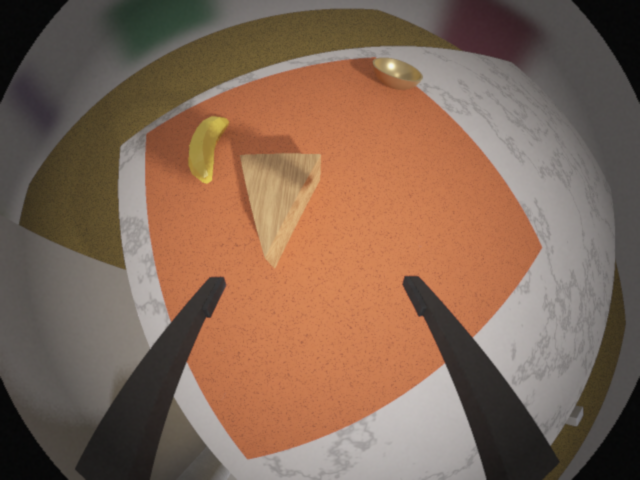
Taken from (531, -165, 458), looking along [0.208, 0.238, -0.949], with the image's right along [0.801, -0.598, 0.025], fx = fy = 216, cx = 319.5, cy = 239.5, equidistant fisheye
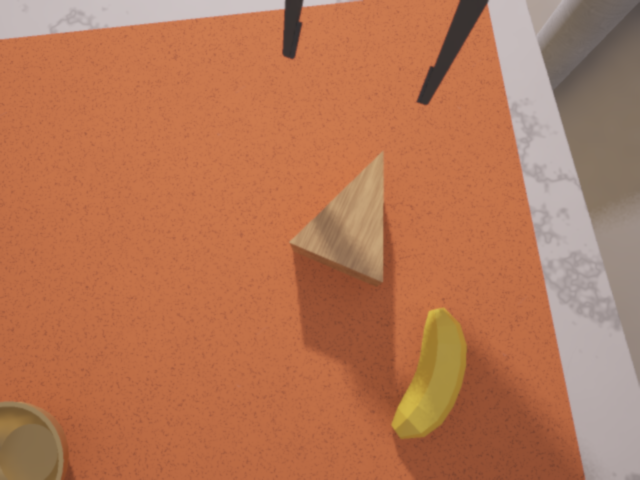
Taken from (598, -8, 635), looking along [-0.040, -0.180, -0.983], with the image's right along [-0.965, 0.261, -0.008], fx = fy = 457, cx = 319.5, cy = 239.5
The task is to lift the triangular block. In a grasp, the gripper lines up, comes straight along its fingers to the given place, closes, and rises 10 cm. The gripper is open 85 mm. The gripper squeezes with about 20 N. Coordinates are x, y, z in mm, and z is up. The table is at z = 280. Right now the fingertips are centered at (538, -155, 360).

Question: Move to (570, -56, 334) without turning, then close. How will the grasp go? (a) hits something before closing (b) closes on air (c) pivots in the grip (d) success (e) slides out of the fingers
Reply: b

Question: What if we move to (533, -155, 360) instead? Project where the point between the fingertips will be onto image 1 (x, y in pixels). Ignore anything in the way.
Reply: (305, 287)

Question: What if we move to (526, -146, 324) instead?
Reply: (290, 288)

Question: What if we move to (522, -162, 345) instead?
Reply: (297, 313)

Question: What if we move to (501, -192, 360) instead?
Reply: (297, 390)

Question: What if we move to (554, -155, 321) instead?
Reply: (334, 275)

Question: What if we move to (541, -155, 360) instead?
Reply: (319, 278)
